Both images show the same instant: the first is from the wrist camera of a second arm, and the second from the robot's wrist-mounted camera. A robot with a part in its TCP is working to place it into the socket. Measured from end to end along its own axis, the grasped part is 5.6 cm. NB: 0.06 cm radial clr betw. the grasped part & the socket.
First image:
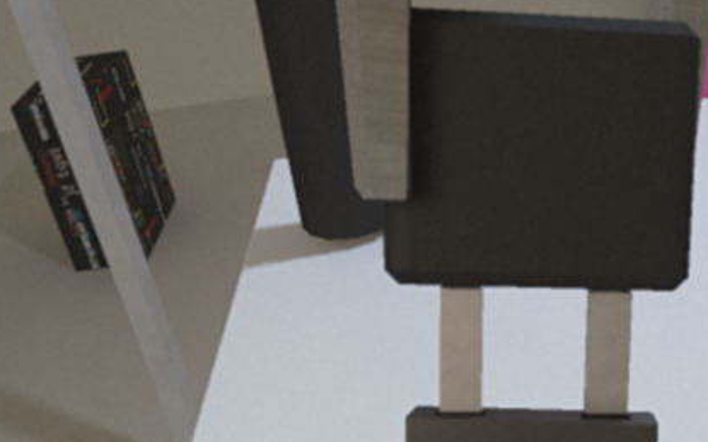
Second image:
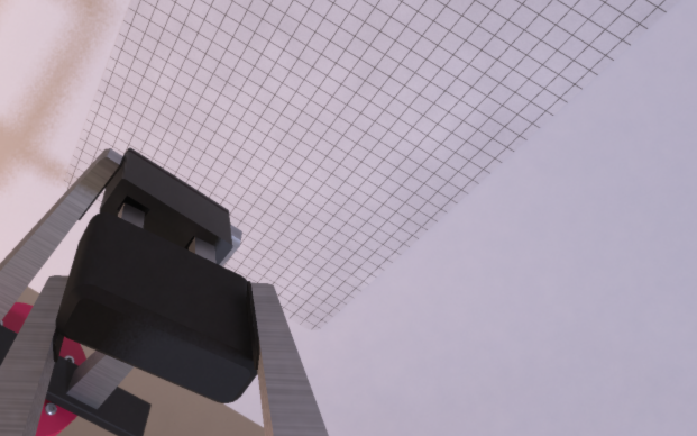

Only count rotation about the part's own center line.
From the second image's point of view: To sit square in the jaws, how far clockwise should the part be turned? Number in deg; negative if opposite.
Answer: -26
